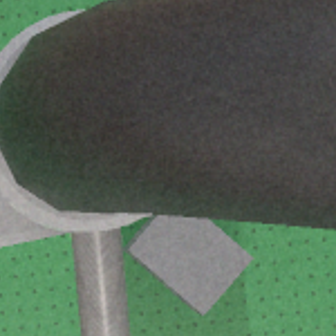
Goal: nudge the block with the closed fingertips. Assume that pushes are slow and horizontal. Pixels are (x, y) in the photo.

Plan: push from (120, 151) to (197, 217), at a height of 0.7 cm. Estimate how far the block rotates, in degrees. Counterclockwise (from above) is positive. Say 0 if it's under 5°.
-40
